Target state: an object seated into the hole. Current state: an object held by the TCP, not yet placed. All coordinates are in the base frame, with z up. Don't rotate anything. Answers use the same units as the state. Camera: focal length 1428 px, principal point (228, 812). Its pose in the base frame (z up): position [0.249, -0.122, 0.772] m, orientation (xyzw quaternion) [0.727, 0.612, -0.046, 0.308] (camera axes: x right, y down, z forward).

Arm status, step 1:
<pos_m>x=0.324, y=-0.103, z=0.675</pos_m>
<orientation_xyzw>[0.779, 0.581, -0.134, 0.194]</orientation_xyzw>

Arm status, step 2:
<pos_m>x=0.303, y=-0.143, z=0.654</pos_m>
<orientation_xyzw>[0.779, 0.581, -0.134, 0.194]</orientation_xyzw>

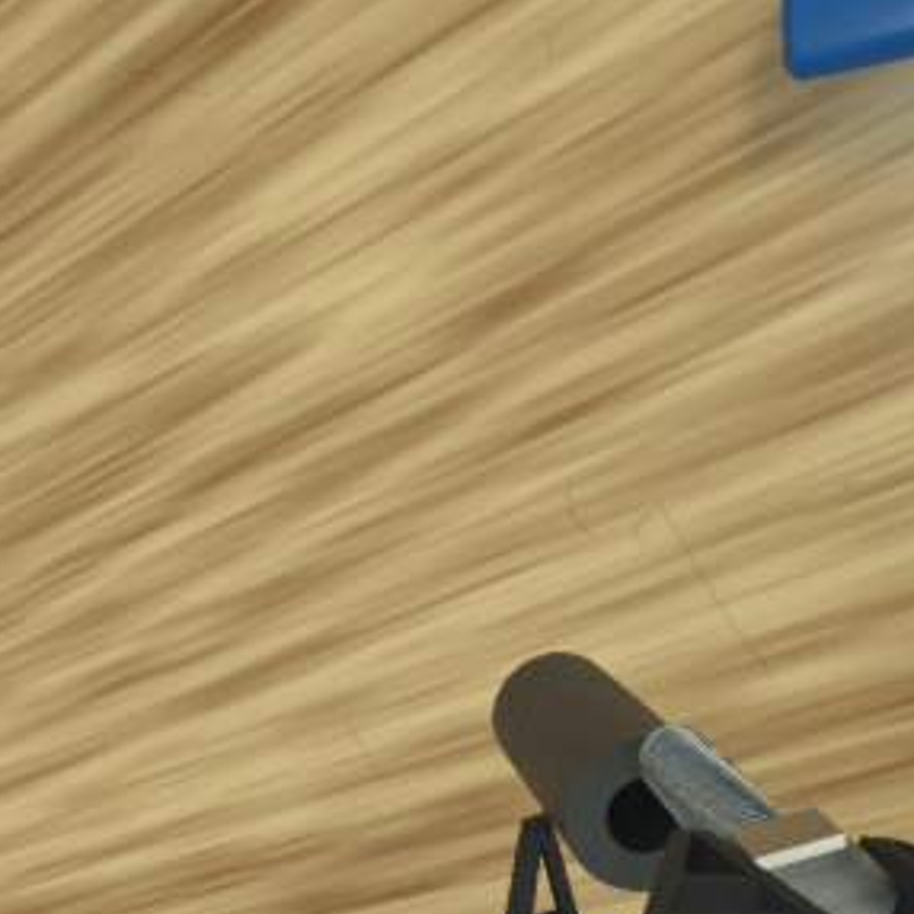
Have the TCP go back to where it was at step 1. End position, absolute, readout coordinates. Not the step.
x=0.324, y=-0.103, z=0.675
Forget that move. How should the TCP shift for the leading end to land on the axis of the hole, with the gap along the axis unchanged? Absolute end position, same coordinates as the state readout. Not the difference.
x=0.310, y=-0.146, z=0.656
